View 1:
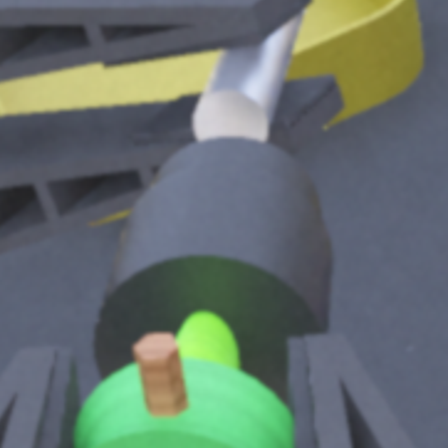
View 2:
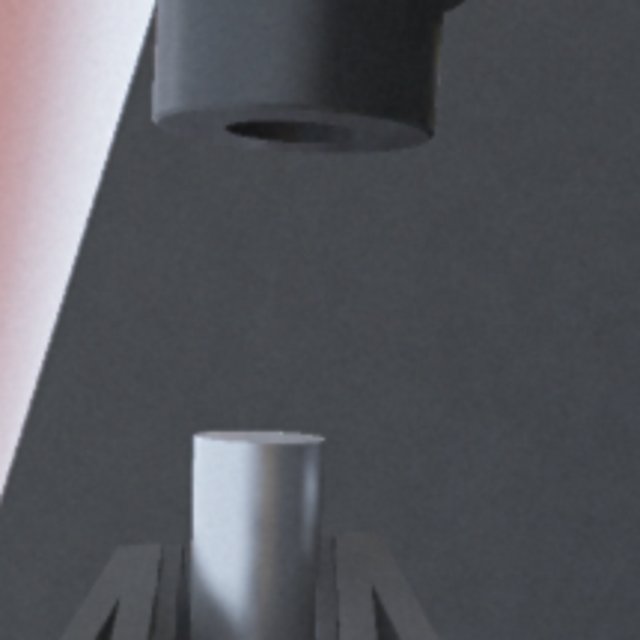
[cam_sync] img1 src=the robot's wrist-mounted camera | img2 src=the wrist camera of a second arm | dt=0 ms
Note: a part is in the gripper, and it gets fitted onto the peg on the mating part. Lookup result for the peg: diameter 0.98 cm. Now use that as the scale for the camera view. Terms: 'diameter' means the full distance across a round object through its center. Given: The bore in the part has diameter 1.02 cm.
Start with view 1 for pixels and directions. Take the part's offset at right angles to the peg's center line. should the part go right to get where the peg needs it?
no
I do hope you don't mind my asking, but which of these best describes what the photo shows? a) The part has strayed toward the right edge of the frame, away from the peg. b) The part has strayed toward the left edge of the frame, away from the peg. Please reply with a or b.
a
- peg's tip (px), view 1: (230, 125)
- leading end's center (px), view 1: (233, 215)
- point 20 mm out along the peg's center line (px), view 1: (203, 200)
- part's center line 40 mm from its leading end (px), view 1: (196, 425)
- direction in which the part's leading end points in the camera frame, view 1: [0.12, -0.66, 0.75]
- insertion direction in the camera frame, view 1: [0.19, -0.65, 0.74]
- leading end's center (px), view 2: (293, 132)
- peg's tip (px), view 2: (259, 437)
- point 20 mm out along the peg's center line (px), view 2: (267, 156)
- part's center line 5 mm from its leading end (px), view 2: (297, 60)
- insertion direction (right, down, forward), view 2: [-0.03, 0.97, 0.25]
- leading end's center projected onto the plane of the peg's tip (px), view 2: (283, 433)
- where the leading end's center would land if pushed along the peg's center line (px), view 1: (260, 130)
